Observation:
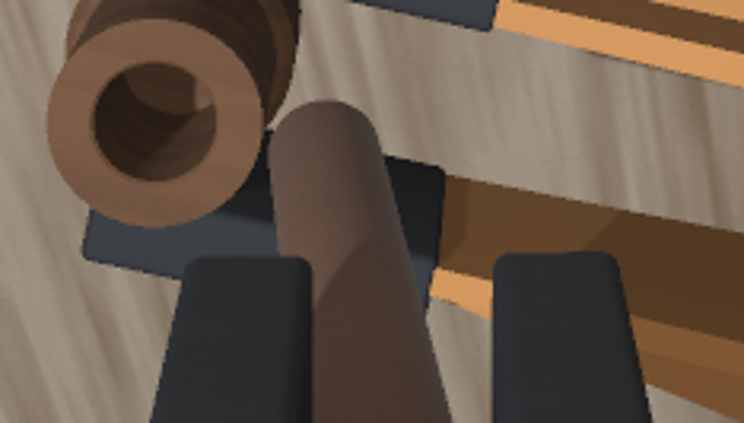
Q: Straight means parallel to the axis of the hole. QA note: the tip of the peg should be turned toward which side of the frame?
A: Right

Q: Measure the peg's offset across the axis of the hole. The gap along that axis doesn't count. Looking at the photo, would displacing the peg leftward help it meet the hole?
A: Yes
